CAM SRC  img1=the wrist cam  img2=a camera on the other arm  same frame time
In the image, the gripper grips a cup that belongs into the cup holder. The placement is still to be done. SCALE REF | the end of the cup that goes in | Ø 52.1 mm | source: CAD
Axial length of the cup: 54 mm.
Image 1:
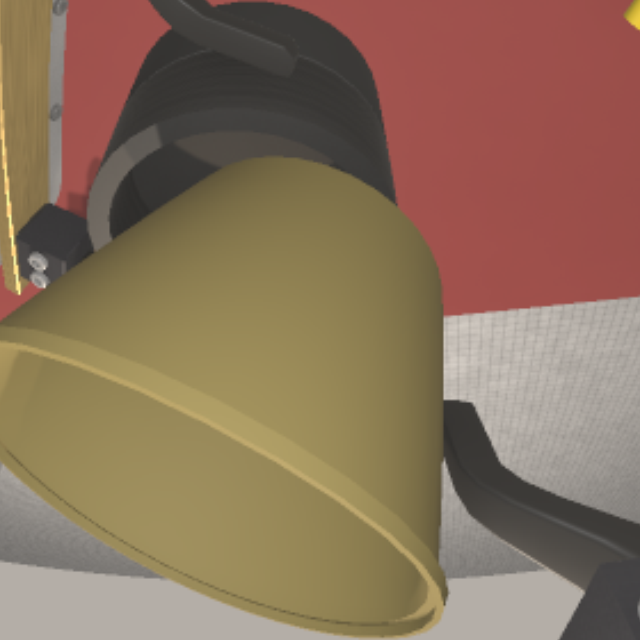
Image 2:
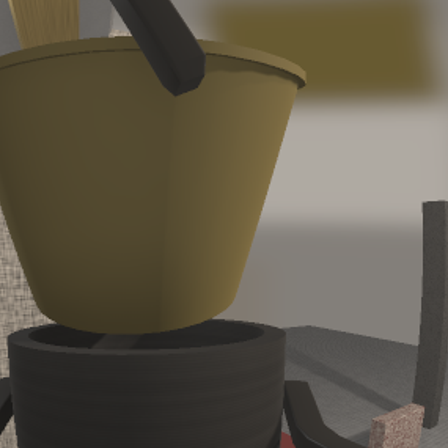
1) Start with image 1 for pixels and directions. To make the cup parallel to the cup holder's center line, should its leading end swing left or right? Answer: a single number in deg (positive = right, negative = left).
-20
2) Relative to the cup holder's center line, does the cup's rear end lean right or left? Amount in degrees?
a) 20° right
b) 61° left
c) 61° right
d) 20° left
d
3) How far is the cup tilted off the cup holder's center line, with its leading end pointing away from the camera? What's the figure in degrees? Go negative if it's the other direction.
3
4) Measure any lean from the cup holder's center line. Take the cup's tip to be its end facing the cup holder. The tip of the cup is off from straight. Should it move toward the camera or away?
toward
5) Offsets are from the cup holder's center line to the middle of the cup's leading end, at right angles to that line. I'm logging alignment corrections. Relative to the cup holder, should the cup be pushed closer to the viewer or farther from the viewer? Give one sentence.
It should be pushed farther from the viewer.
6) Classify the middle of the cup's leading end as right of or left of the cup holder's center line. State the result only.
Right
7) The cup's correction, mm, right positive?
-13 mm
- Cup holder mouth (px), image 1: (241, 241)
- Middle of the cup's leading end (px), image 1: (305, 275)
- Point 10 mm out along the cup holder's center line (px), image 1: (237, 279)
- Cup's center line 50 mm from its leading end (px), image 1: (181, 508)
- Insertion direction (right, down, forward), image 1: [0.04, -0.80, 0.60]
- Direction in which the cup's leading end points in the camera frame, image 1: [0.38, -0.71, 0.60]
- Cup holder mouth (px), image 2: (146, 329)
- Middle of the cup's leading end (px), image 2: (135, 286)
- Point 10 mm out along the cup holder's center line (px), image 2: (145, 286)
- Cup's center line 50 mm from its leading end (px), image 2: (132, 87)
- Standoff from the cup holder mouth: 10 mm
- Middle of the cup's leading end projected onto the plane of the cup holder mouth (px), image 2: (135, 324)
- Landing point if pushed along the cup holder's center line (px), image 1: (305, 238)
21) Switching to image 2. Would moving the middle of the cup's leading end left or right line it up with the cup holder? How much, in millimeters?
Right, 3 mm
